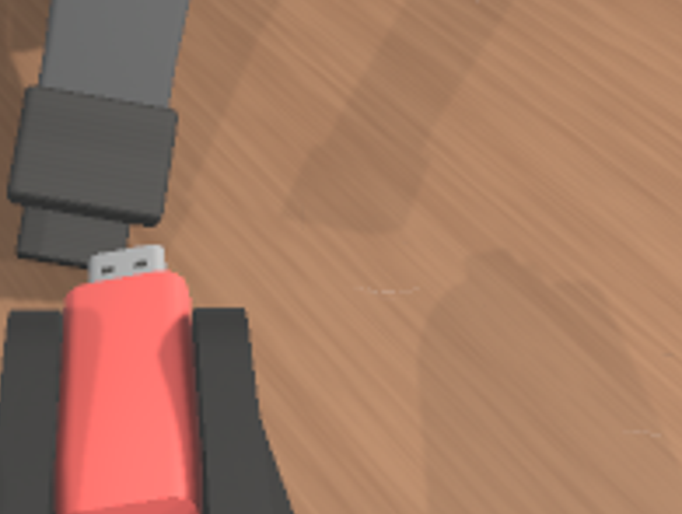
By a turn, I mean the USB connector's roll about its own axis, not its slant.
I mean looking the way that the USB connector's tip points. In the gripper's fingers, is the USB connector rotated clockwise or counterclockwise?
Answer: counterclockwise

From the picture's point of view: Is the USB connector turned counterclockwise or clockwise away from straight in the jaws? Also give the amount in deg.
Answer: 12 degrees counterclockwise

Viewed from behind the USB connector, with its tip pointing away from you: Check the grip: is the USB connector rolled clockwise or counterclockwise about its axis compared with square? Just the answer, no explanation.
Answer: counterclockwise

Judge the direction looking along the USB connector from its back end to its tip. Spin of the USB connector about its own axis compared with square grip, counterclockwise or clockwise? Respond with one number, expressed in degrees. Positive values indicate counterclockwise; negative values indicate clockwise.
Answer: 12
